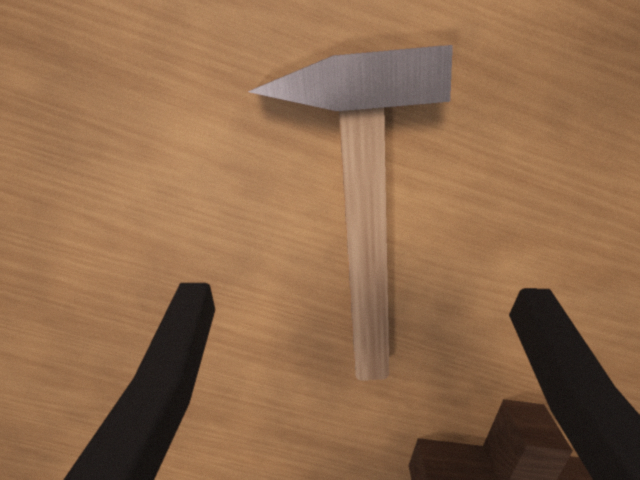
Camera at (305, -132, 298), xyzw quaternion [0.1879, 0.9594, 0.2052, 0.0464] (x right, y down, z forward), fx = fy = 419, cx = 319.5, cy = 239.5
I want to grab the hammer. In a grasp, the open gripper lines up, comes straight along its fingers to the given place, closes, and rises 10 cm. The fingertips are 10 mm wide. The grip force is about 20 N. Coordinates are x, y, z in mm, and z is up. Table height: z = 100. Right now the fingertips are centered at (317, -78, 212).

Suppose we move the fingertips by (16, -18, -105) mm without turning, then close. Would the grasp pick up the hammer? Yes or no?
No

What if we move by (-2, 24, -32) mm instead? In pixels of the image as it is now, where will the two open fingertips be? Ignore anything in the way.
(276, 300) and (495, 304)

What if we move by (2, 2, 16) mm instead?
(188, 352) and (536, 358)
